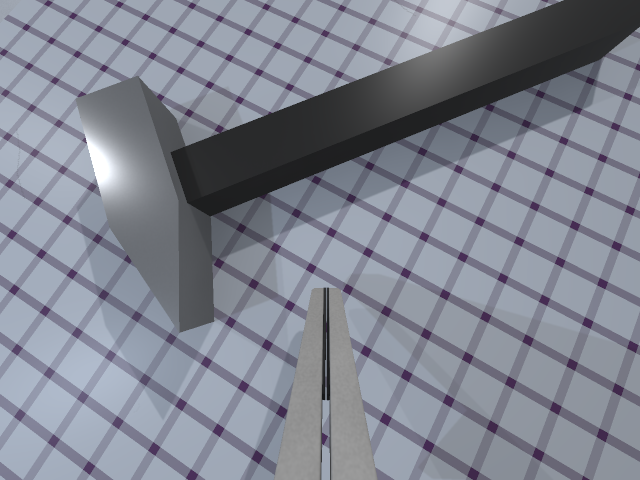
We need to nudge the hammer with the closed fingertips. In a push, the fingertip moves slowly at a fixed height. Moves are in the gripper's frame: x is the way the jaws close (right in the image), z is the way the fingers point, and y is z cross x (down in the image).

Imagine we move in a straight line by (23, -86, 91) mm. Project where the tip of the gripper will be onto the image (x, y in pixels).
(374, 26)

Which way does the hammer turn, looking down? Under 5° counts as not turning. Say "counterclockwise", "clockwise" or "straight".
counterclockwise
